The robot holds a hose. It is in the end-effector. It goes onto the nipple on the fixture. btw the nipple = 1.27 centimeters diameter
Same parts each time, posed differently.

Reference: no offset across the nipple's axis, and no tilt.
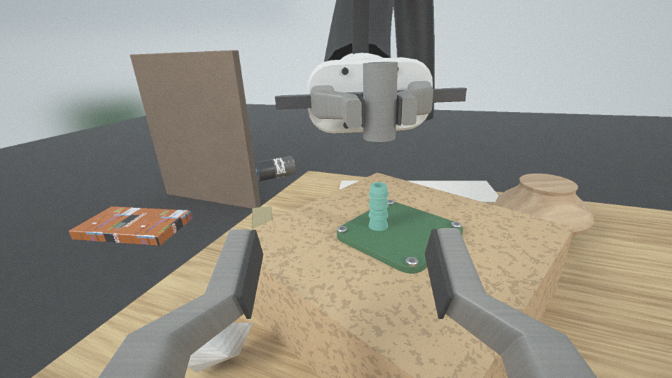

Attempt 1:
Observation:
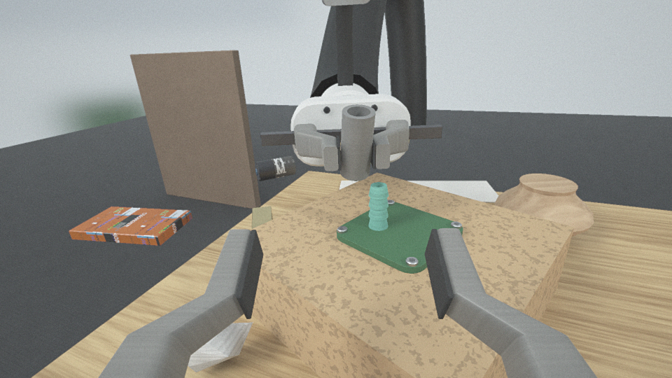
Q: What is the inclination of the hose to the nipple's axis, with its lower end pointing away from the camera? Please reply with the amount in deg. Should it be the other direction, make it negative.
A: 14
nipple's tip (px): (378, 185)
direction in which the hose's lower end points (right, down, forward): [-0.02, 0.79, 0.62]

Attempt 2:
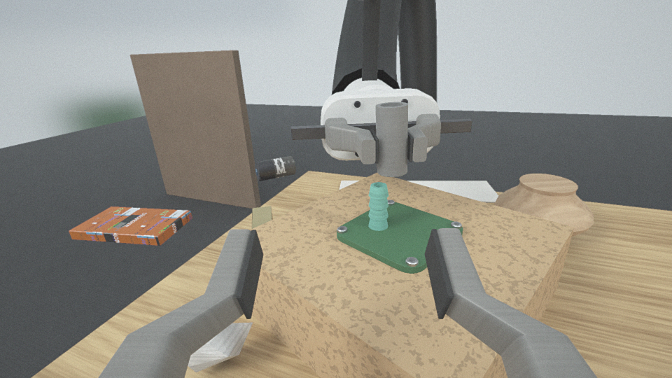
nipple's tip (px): (378, 185)
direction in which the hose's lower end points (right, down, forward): [0.08, 0.91, 0.40]

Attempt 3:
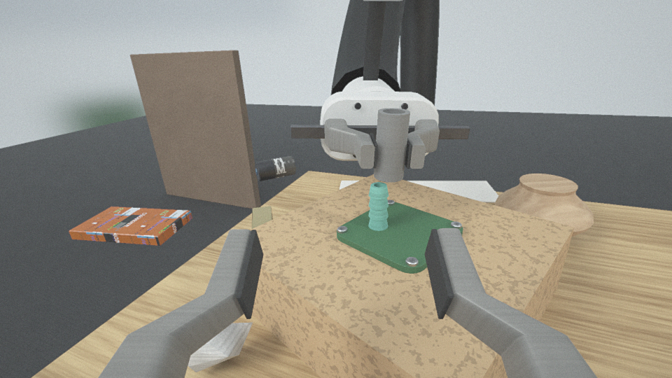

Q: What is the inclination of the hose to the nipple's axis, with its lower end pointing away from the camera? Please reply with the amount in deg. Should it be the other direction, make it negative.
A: 2
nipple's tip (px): (378, 185)
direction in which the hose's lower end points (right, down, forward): [-0.01, 0.90, 0.43]

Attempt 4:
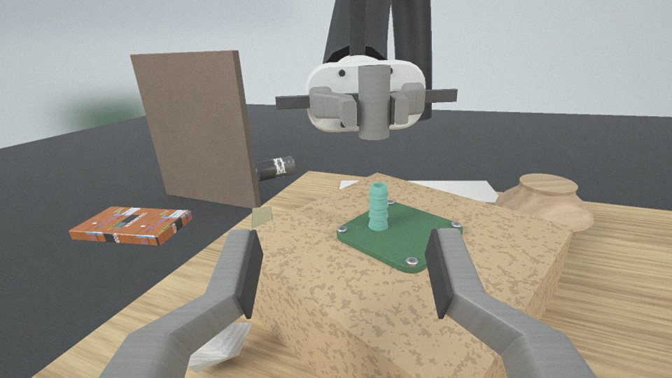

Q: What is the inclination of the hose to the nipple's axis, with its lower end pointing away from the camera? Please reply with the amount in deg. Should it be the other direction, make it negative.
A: 0
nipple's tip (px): (378, 185)
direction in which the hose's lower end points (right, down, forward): [0.04, 0.92, 0.40]

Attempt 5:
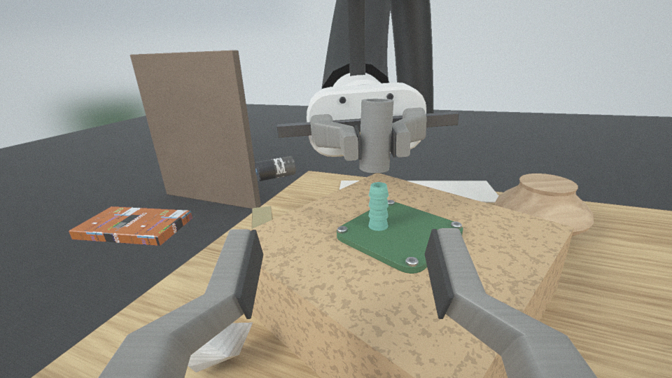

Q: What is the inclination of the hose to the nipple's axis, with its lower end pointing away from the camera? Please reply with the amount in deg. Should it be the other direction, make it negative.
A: -2
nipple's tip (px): (378, 185)
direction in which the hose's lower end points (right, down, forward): [0.00, 0.93, 0.37]

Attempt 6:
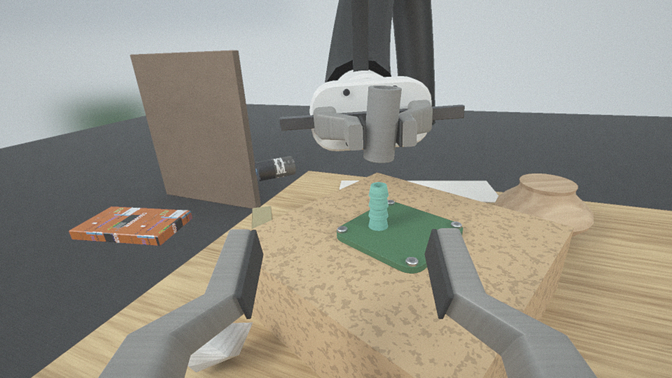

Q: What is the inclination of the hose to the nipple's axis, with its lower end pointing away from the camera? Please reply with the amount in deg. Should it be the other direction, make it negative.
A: 1
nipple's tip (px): (378, 185)
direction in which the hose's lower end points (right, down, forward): [-0.03, 0.91, 0.42]
